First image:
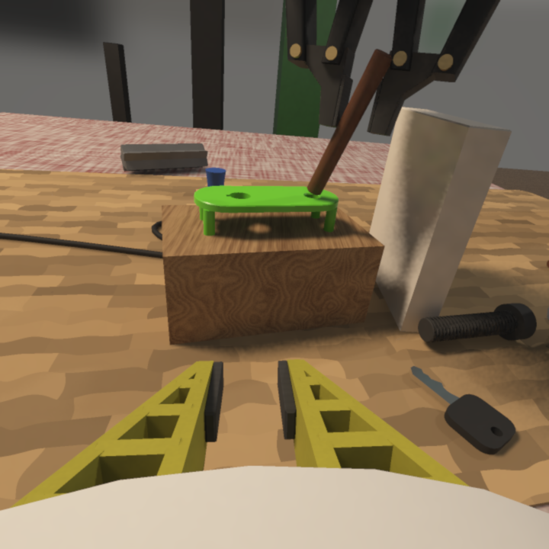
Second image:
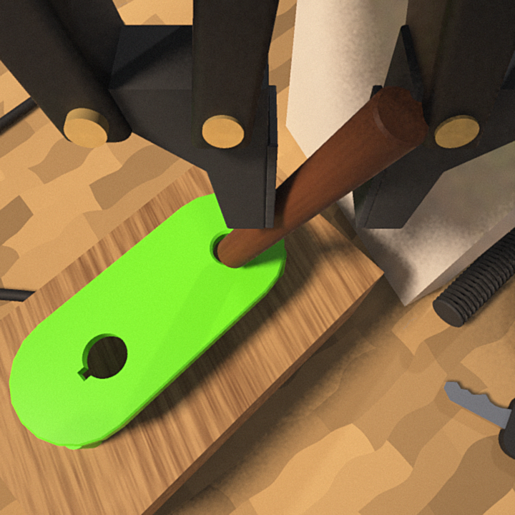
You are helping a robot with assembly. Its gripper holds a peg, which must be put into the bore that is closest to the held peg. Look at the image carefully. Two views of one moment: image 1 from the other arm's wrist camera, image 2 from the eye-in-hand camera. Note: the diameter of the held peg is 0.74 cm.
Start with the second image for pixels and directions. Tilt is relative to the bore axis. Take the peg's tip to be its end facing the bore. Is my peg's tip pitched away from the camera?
Yes.
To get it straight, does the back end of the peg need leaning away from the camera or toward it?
Away from the camera
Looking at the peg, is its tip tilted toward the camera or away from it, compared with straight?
away
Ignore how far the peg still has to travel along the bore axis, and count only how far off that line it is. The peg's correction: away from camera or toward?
Away from the camera.
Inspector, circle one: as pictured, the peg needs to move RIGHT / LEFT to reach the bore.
Left
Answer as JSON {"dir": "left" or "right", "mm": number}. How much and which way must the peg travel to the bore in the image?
{"dir": "left", "mm": 0.8}
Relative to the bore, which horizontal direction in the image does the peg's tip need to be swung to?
Right
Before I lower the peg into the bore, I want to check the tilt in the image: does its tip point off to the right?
No
